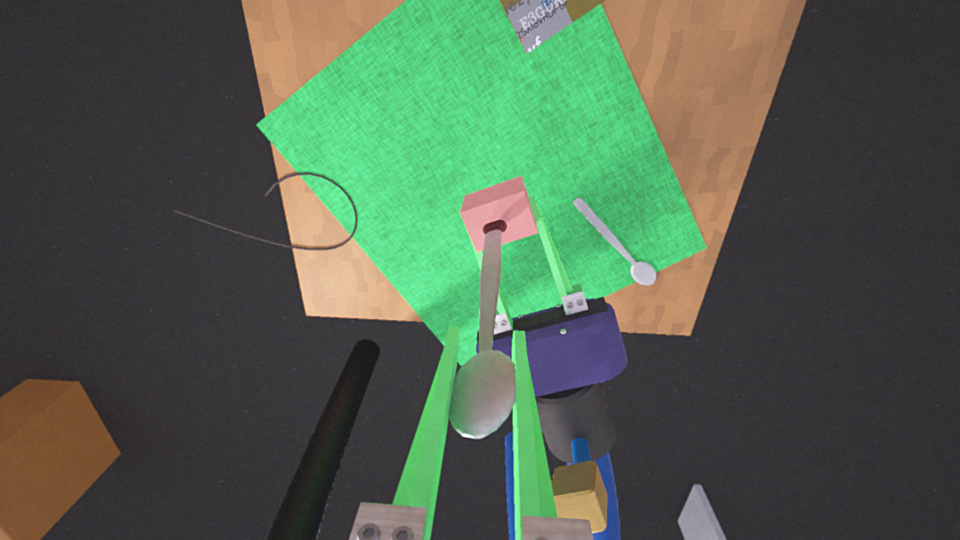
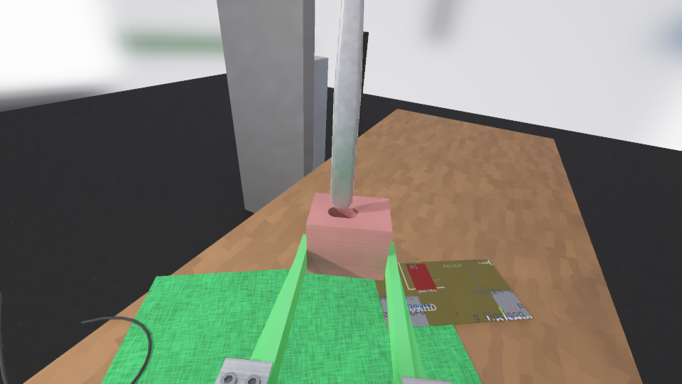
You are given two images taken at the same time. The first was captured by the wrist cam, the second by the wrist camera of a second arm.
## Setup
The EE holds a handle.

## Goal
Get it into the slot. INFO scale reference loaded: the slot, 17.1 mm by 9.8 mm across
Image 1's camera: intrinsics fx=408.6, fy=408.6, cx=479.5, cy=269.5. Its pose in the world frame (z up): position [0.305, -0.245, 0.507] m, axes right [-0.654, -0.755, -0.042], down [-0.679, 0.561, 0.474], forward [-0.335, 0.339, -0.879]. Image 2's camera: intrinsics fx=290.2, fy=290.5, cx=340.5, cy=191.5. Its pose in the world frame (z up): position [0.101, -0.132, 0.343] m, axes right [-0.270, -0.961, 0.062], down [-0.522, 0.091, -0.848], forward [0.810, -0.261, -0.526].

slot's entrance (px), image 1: (494,228)
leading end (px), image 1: (493,232)
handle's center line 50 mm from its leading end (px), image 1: (490,267)
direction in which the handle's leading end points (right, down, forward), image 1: [0.06, -0.48, 0.88]
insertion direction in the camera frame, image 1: [0.06, -0.48, 0.88]
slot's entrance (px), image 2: (343,212)
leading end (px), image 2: (340,207)
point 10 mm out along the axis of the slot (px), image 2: (344,197)
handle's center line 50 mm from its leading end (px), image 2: (346,116)
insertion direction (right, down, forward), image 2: [-0.05, 0.85, 0.53]
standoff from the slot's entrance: 4.1 mm
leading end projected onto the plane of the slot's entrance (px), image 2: (340,213)
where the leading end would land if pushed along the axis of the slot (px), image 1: (493,230)
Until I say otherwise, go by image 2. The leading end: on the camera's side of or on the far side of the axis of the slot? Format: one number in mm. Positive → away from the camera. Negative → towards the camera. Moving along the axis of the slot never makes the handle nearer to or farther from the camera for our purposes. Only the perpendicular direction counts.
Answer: -1.0
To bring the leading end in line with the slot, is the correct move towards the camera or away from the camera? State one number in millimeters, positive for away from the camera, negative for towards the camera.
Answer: 1.0
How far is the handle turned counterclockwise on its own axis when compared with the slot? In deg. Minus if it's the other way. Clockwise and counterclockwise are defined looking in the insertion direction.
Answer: 0
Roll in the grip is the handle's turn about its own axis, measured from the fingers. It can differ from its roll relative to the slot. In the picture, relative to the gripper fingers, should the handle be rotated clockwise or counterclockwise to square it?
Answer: It should be rotated clockwise.
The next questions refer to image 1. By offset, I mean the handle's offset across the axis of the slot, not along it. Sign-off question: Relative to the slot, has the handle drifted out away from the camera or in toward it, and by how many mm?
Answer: Out away from the camera, 1.5 mm
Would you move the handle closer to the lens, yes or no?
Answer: Yes
